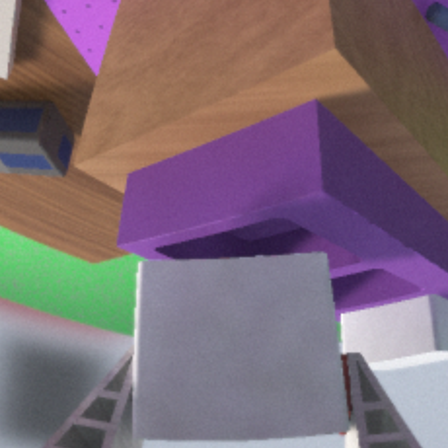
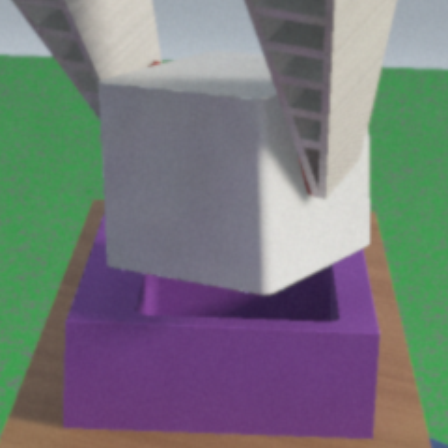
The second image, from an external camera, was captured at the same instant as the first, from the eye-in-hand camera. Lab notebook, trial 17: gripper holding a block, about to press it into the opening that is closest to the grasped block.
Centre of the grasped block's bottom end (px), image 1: (238, 286)
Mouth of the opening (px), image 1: (261, 258)
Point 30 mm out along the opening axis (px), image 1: (261, 355)
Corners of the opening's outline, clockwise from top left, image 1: (149, 249), (282, 215), (367, 260), (247, 286)
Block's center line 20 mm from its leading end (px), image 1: (242, 355)
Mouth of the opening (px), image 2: (239, 286)
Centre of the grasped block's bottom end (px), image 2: (240, 254)
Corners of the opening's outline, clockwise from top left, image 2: (148, 253), (332, 260), (340, 322), (134, 314)
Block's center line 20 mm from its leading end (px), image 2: (238, 171)
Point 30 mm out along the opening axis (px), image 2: (244, 166)
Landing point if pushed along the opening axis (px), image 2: (238, 299)
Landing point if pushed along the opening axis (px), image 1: (239, 249)
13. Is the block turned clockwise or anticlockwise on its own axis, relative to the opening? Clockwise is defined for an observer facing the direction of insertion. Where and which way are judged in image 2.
Clockwise
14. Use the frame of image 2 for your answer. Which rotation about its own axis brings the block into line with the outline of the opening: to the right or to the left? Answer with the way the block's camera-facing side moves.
Right
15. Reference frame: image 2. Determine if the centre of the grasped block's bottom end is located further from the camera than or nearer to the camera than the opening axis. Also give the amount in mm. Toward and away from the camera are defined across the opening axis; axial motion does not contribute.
10.3 mm nearer
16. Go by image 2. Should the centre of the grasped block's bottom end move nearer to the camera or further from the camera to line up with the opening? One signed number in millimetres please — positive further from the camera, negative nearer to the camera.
+10.3
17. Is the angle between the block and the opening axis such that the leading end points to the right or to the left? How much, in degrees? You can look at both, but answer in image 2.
4 degrees right
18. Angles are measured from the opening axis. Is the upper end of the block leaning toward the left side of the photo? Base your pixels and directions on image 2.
Yes
